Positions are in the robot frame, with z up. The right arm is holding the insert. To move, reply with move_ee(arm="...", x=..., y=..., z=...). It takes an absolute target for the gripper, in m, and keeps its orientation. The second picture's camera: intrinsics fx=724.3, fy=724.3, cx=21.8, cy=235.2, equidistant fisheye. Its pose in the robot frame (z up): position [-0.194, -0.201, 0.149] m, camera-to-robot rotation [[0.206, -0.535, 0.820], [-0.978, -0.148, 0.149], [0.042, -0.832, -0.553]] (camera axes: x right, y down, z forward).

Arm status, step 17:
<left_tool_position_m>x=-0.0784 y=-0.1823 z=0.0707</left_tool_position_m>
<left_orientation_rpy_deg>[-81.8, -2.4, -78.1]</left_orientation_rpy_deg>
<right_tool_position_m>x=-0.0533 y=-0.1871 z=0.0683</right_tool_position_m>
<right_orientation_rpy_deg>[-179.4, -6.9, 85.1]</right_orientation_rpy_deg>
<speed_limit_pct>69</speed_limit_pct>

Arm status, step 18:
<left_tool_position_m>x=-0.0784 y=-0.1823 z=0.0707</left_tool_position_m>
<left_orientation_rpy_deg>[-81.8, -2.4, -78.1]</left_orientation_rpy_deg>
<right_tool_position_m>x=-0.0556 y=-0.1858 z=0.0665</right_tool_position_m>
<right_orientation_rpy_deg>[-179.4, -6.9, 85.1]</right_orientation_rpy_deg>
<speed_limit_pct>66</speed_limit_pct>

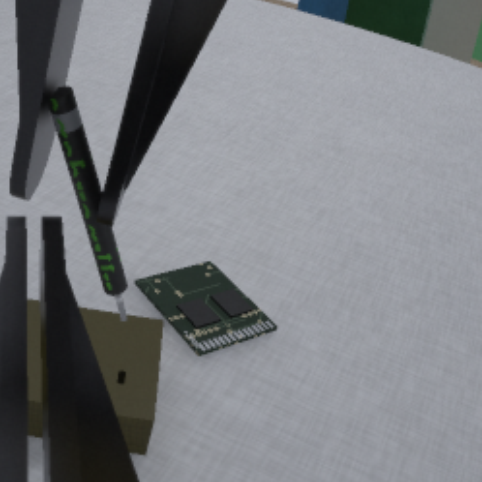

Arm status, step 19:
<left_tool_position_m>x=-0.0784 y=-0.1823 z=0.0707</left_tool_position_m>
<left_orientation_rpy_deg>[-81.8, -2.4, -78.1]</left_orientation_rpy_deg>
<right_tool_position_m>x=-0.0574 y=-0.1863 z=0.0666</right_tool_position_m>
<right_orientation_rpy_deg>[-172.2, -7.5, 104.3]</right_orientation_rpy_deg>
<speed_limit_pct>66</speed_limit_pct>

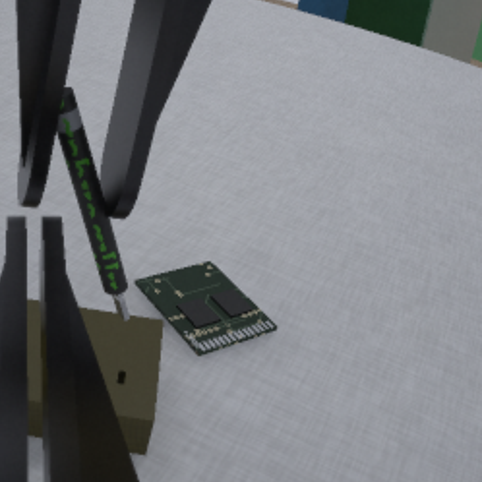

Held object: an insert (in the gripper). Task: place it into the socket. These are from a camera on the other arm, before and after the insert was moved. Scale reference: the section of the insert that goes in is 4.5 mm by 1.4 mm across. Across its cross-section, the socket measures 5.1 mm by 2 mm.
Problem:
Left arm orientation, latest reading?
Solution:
[-81.8, -2.4, -78.1]

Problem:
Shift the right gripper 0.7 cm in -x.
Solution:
move_ee(arm="right", x=-0.0644, y=-0.1863, z=0.0666)
